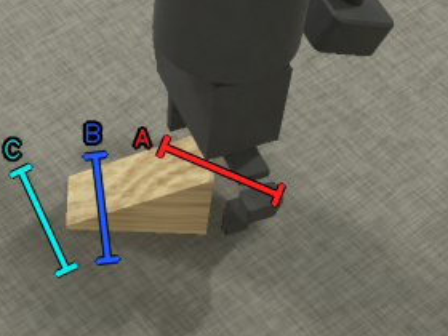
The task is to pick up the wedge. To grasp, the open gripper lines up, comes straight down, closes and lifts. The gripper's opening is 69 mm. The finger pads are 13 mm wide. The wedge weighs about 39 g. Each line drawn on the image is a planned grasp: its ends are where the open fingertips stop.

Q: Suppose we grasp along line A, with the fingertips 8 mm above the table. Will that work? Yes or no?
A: No
